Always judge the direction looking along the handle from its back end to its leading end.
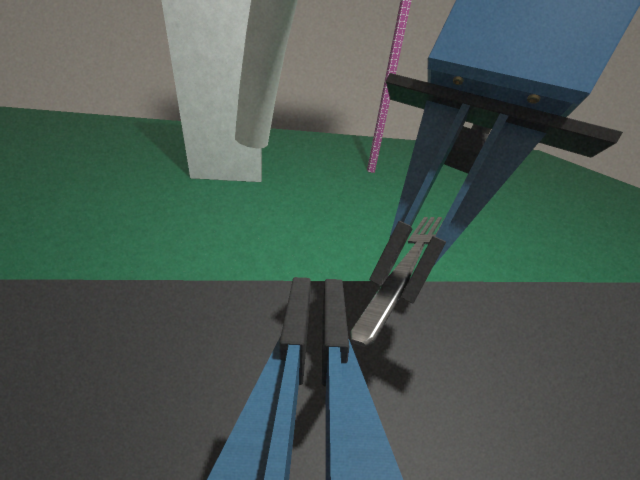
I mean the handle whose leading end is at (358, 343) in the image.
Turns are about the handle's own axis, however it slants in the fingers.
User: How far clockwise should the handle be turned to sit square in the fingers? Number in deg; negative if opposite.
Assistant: -29
